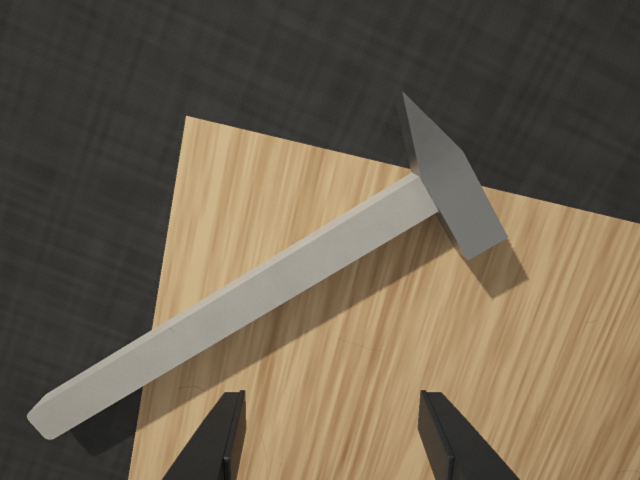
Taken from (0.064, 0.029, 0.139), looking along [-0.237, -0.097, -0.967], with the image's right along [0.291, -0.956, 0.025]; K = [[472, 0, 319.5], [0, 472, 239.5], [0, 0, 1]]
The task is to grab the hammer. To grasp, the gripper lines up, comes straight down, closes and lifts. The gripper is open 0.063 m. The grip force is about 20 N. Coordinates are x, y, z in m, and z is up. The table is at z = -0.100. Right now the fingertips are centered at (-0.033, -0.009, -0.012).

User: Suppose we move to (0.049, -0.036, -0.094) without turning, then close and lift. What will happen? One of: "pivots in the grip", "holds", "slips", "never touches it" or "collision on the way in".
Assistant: holds

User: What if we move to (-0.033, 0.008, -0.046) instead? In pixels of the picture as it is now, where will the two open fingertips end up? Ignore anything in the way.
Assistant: (217, 352) and (364, 352)

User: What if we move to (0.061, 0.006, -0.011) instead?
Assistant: (274, 146) and (475, 149)
